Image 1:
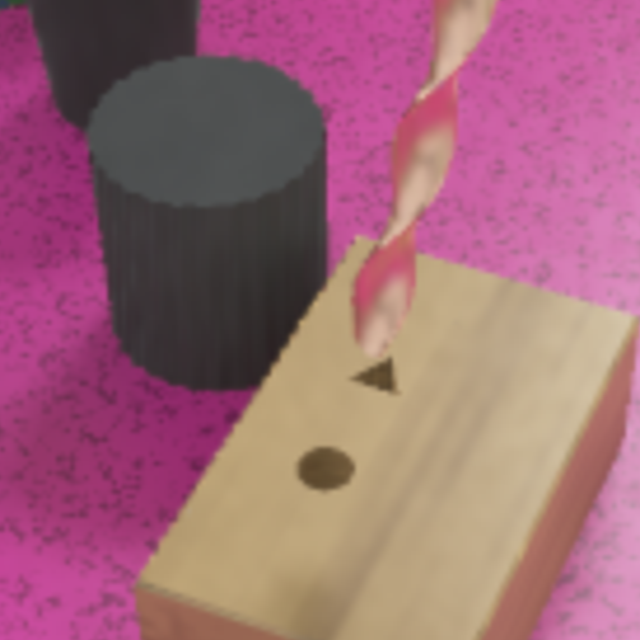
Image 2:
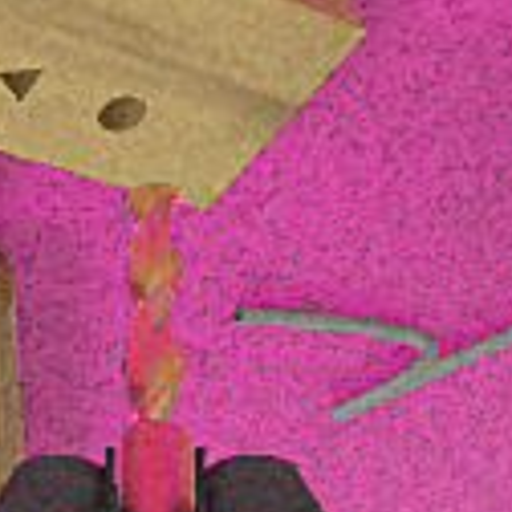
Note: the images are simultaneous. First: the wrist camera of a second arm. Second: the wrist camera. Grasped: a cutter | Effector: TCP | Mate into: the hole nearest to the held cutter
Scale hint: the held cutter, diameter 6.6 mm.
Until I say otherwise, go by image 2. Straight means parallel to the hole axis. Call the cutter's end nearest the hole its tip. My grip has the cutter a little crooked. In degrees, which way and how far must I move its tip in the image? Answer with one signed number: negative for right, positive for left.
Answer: 8.9°

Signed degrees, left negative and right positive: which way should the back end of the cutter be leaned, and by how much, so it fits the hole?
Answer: +8.9°

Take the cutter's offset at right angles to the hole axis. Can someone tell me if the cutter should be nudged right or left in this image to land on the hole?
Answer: It should be nudged left.

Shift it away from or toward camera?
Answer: Away

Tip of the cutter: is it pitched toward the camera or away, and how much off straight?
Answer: Away, 19.5°
